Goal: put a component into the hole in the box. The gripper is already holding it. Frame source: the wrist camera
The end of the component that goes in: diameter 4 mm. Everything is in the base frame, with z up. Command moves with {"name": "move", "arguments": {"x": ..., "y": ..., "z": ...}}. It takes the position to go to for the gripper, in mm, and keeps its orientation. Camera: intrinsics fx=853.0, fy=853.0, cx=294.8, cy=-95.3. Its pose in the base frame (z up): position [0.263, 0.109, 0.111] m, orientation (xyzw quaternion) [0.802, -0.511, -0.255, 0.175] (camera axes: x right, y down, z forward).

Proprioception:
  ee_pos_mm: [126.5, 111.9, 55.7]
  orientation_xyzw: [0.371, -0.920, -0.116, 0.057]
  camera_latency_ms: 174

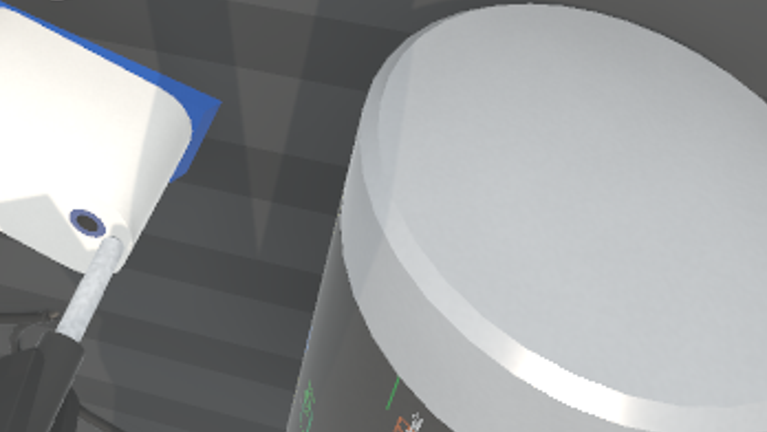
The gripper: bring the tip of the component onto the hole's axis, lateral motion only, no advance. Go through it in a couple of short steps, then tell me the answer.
Now at [126.5, 111.9, 55.7]
Move by [-5.5, 6.0, -0.4]
x: 126.5 - 5.5 = 121.0
y: 111.9 + 6.0 = 117.9
z: 55.7 - 0.4 = 55.3
Answer: {"name": "move", "arguments": {"x": 121.0, "y": 117.9, "z": 55.3}}

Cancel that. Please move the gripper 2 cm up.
{"name": "move", "arguments": {"x": 126.5, "y": 111.9, "z": 75.7}}

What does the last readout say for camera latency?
174 ms
